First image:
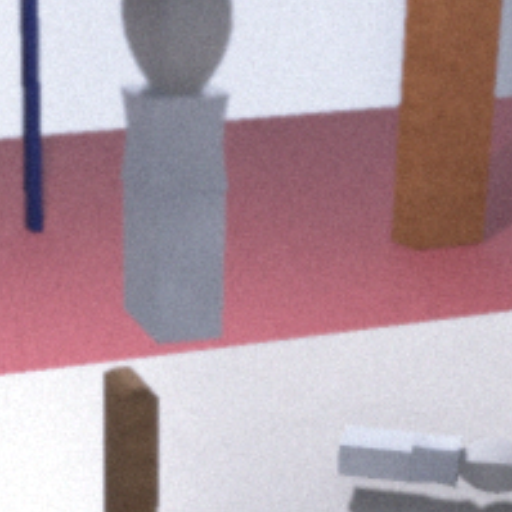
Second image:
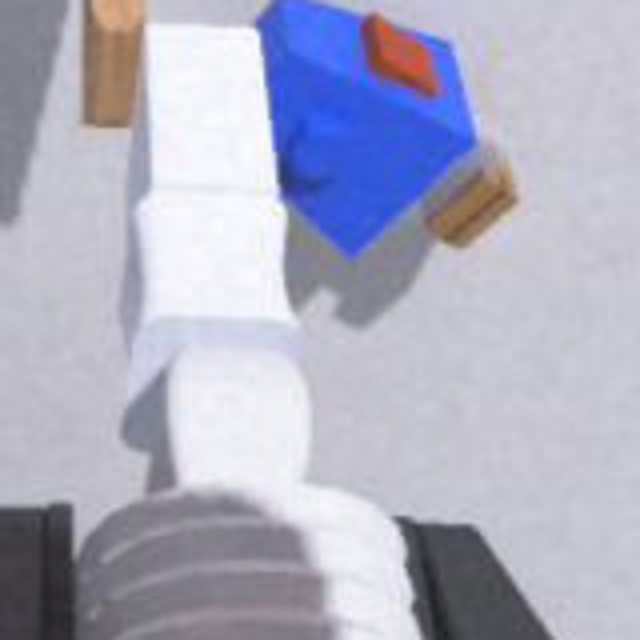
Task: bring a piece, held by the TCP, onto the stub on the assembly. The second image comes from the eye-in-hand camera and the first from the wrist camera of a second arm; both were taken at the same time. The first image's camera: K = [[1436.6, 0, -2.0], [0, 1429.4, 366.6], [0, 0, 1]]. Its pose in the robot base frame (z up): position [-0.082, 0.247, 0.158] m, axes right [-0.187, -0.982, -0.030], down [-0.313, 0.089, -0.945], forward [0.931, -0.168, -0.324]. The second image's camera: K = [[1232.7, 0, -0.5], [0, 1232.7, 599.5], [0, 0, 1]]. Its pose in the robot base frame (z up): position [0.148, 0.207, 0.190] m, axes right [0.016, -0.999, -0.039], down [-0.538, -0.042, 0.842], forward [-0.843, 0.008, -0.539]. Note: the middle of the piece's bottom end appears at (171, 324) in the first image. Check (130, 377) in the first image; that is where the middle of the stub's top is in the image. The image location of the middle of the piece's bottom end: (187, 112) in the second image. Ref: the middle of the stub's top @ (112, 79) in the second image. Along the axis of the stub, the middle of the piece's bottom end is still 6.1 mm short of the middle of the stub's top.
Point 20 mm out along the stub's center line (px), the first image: (130, 223)
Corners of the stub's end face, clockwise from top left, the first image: (112, 367), (129, 365), (148, 387), (131, 389)
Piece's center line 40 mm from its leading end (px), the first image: (174, 2)
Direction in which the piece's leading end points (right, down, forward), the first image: [0.03, 0.95, 0.32]
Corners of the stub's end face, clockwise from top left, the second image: (104, 30), (131, 31), (120, 125), (95, 124)
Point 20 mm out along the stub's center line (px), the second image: (115, 242)
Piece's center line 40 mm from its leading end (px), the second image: (214, 511)
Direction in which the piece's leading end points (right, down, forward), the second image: [0.04, -0.84, 0.54]
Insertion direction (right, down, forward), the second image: [0.04, -0.84, 0.54]
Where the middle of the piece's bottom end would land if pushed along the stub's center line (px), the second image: (184, 66)
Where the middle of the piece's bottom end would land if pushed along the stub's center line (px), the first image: (171, 369)

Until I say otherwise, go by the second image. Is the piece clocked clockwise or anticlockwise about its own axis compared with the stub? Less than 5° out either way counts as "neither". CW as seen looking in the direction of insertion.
neither

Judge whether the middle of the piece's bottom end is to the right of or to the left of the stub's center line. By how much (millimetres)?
Right, 6.0 mm

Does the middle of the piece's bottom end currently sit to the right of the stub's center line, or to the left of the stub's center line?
Right

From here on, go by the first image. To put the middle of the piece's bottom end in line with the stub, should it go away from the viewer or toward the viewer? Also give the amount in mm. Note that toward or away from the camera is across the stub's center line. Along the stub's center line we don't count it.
Toward, 3.1 mm

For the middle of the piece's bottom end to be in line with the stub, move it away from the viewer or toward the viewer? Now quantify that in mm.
Toward, 3.1 mm
